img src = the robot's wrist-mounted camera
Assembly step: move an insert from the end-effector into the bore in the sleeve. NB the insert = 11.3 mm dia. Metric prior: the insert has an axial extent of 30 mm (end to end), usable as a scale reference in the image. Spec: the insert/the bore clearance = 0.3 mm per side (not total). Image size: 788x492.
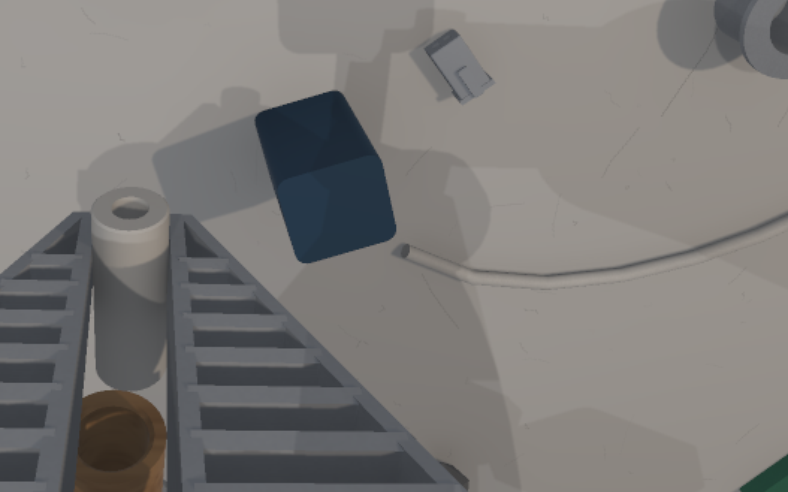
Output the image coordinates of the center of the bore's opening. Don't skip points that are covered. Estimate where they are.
(112, 434)
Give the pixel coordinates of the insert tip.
(131, 362)
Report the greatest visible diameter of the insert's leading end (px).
71
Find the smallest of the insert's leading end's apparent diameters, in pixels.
54
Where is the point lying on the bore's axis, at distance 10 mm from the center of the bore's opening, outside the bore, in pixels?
(113, 388)
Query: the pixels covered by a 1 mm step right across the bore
6.4
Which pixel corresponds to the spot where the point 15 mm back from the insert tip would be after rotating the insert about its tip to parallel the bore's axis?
(134, 289)
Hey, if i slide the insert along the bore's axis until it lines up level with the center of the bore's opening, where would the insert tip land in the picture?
(129, 407)
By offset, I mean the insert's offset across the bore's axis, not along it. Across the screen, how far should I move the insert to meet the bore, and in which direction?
2.5 mm to the left
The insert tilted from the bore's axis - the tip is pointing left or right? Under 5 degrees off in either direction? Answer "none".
none
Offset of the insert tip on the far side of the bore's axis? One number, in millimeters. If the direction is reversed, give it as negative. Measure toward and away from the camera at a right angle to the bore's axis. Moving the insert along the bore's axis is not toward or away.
5.1
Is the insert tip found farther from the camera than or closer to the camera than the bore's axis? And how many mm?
5.1 mm farther
